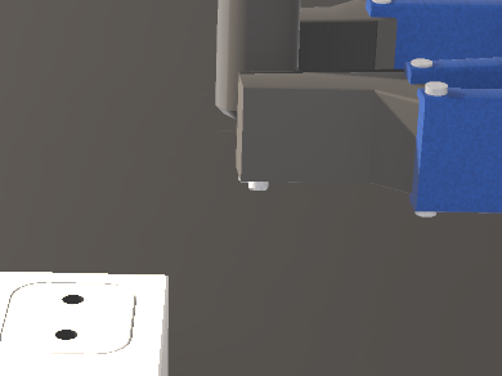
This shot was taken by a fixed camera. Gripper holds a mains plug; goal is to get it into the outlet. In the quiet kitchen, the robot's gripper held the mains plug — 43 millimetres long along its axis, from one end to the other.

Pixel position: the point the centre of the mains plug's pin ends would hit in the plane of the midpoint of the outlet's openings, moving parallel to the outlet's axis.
(248, 324)
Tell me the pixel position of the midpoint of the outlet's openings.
(69, 316)
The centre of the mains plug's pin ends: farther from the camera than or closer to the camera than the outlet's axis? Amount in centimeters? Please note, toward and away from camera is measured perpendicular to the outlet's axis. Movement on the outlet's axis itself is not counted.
Closer, 0.35 cm
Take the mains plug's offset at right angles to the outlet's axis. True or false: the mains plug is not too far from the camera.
True
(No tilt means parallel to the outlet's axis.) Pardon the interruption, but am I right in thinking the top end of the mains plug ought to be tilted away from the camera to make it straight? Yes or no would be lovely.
No
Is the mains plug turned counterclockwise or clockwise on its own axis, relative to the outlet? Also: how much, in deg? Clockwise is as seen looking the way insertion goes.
Counterclockwise, 6°
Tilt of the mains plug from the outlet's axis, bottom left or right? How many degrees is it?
Left, 1°
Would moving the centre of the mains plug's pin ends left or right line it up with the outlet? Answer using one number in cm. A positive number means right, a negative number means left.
-4.25
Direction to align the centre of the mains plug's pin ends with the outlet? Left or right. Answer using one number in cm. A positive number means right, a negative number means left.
-4.25
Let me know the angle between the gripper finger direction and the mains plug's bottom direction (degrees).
88°
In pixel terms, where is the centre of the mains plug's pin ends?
(252, 185)
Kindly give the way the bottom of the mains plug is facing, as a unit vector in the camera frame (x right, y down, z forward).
[-0.02, 0.98, 0.21]
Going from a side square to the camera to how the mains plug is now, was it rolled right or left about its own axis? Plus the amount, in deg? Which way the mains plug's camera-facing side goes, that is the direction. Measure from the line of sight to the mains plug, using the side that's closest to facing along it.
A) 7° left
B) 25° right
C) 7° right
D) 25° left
C
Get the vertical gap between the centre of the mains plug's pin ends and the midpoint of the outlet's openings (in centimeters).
3.52 cm
